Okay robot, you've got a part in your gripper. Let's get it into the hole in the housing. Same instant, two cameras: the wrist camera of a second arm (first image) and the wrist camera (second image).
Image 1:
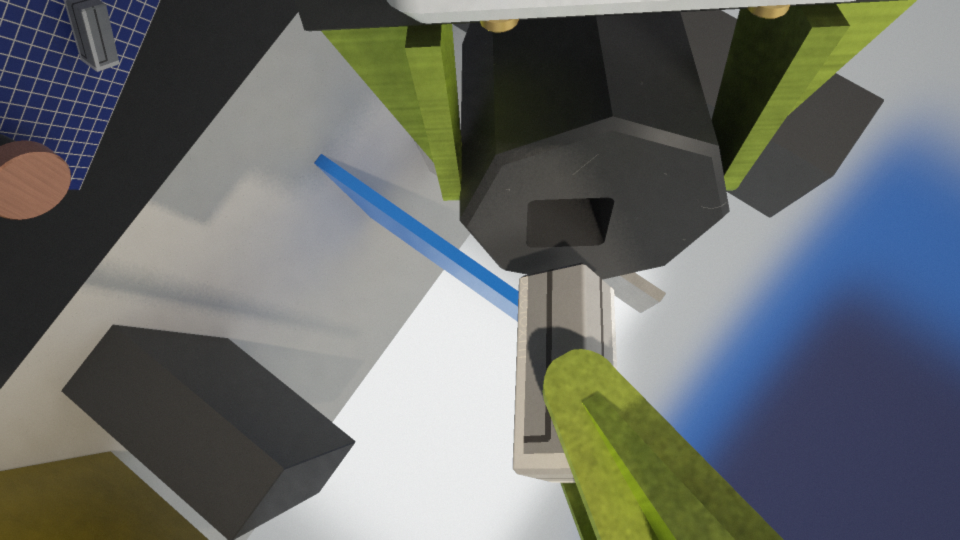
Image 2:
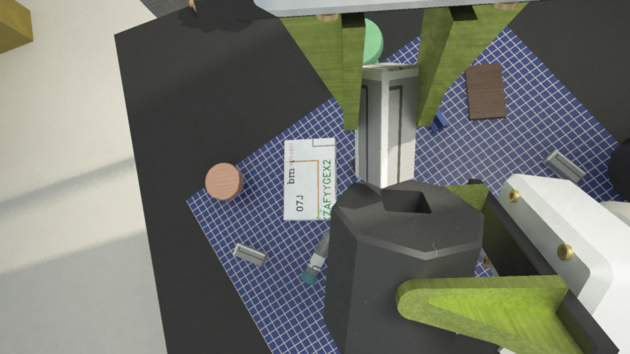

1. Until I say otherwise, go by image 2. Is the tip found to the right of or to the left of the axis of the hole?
left
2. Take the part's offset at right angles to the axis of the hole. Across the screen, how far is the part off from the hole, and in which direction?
7.9 mm to the left
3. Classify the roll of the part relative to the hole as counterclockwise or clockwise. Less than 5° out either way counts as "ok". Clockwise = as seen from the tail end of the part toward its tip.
counterclockwise
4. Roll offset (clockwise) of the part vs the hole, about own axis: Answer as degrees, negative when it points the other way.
-32
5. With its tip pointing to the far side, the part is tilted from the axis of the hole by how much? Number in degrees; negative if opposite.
-3
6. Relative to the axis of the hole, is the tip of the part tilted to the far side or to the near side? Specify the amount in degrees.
near side, 3°
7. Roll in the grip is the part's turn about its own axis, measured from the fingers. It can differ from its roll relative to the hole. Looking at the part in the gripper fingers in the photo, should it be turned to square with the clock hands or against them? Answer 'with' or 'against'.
with
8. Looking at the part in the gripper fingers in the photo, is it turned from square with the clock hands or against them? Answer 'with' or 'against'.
against
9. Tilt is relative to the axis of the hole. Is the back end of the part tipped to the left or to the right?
left
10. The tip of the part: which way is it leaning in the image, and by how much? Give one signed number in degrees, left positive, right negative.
-7°
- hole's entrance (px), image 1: (567, 224)
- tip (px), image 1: (566, 281)
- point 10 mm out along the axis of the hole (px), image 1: (572, 269)
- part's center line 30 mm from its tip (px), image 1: (567, 438)
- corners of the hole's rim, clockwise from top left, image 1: (527, 200), (615, 197), (603, 245), (526, 247)
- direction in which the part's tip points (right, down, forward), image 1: [0.06, -0.91, 0.41]
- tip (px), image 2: (383, 178)
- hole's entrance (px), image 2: (404, 200)
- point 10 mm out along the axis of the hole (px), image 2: (408, 174)
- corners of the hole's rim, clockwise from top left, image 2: (378, 188), (422, 191), (432, 213), (384, 211)
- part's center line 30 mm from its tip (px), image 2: (385, 88)
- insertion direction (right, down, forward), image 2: [-0.04, 0.89, 0.45]
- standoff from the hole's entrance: 8.0 mm
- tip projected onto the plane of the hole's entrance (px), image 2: (381, 199)
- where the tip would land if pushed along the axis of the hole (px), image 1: (563, 247)
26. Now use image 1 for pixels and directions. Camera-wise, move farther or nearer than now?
Nearer
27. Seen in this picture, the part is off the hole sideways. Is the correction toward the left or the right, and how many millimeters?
Toward the right, 1.2 mm
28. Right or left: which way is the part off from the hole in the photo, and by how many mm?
Left, 1.2 mm
